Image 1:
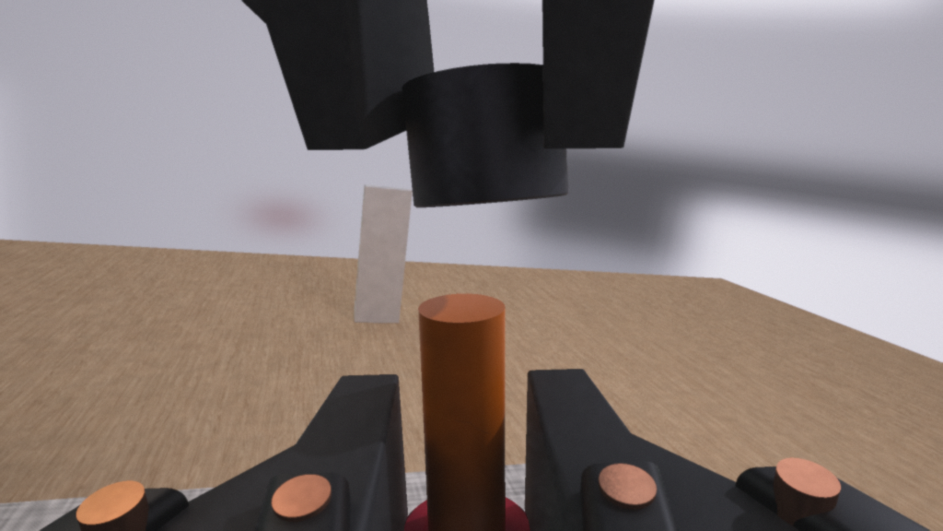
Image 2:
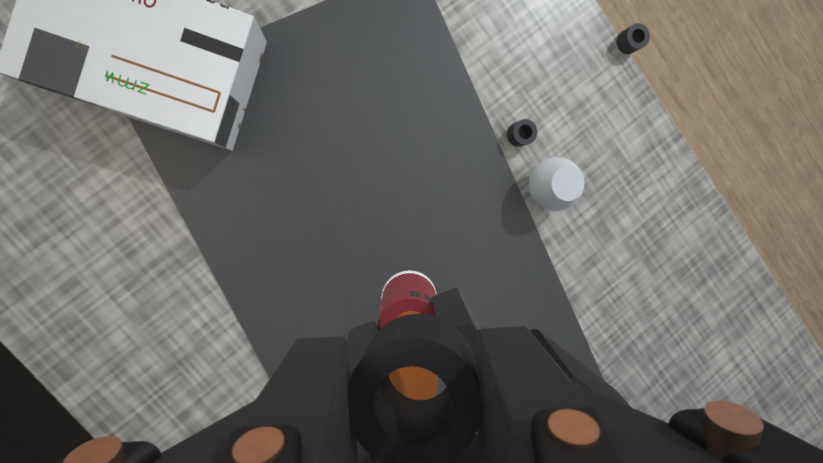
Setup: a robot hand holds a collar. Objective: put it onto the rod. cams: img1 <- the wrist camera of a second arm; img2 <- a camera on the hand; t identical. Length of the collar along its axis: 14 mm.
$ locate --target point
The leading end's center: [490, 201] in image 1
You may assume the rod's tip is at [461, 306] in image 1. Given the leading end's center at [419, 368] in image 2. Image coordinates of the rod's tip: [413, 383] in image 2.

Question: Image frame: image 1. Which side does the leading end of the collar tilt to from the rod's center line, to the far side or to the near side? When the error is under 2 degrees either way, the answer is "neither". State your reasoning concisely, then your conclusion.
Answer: If it were straight, the collar would be seen about 82° from end-on
It's seen about 89° from end-on
Its tail end leans 89 - 82 = 7° to the far side, so its leading end points to the near side
Final answer: near side

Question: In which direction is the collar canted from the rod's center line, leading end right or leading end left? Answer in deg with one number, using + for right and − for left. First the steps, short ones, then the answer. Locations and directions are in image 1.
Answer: Leading end at [490, 201]
10 mm back along its center line: [484, 118]
If it were straight, that would be at [490, 117]
The difference has a component of 5.6 px left
At about 8.28 px/mm, that's 5.6 / 8.28 = 0.7 mm
Its tail end leans asin(0.7 / 10) = 4° that way, so its leading end points right
Final answer: 4

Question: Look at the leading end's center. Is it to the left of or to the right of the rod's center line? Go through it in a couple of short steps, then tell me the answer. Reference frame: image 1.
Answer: Leading end at [490, 201], rod at [461, 306]
Gap along the axis ≈ 11.2 mm
Pushed straight on, it lands at [491, 287]
Its miss has a component of 30.2 px right
Scale that way ≈ 8.17 px/mm
Offset = 30.2 / 8.17 = 3.7 mm
Final answer: right

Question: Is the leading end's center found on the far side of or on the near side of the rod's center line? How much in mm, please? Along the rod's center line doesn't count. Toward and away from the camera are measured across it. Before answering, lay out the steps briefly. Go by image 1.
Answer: Image 1: leading end at [490, 201], rod at [461, 306]
Image 2: leading end at [419, 368], rod at [413, 383]
Let g be the gap along the axis, d the offset away from image 1's camera, and s the offset to the right in image 1
s ≈ 3.7 mm
In image 1 it looks 13.0 mm out along the axis: 0.94 g + 0.33 d - 0.01 s = 13.0
In image 2 it looks -2.4 mm out along the axis: 0.45 g - 0.85 d - 0.27 s = -2.4
Solving: g = 11.2 mm, d = 7.6 mm
Final answer: far side, 7.6 mm

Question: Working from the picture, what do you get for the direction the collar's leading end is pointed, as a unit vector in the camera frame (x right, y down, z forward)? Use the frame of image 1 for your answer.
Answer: [0.08, 0.99, 0.13]

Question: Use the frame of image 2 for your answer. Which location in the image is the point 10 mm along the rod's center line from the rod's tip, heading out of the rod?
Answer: [414, 410]

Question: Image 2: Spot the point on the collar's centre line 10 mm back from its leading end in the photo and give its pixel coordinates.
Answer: [415, 392]

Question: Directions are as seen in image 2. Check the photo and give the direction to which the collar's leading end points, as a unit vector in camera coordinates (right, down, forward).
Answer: [0.08, -0.04, 1.00]

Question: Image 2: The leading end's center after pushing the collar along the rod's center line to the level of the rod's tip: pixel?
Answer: [417, 343]
